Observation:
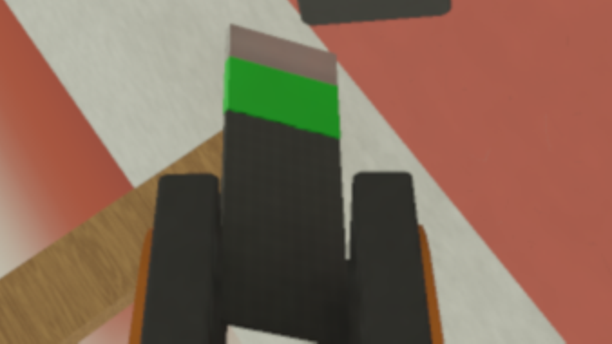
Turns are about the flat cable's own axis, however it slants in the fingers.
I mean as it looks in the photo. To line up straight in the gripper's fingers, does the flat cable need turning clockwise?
no
